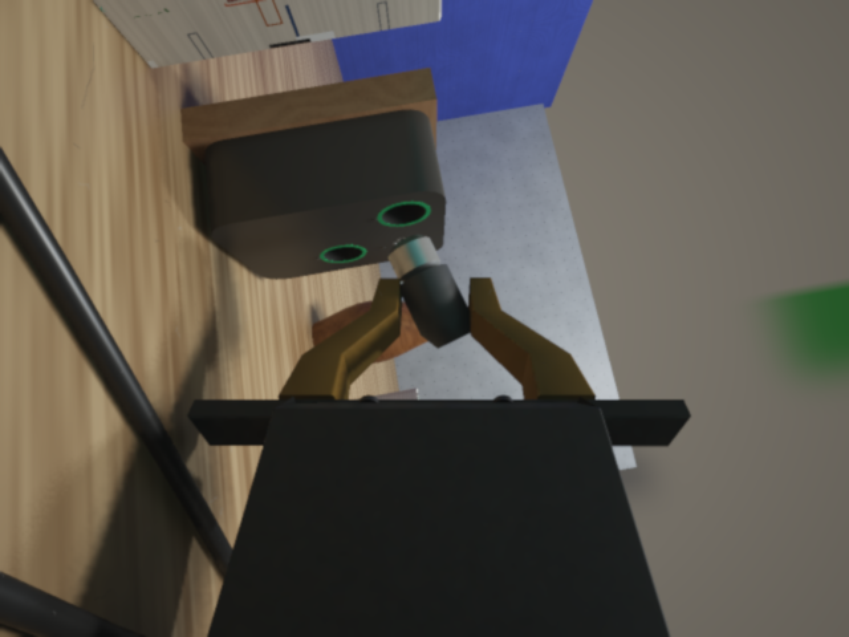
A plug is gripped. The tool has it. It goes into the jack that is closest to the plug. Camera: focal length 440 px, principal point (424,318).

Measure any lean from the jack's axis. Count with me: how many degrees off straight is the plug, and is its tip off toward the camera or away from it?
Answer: 6 degrees, toward the camera.

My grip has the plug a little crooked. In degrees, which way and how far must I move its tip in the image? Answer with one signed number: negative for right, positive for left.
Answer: -16°

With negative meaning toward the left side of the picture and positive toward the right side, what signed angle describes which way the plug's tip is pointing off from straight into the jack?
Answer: -16°

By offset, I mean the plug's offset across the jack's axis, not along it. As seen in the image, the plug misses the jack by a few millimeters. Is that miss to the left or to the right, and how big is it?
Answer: To the left, 1.2 mm

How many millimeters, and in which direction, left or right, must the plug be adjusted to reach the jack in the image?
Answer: 1.2 mm, right

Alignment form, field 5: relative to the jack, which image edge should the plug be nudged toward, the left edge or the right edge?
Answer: Right edge

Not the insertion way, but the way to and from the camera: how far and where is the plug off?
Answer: 2.7 mm too close to the camera

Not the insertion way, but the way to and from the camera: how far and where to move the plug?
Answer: 2.7 mm farther from the camera
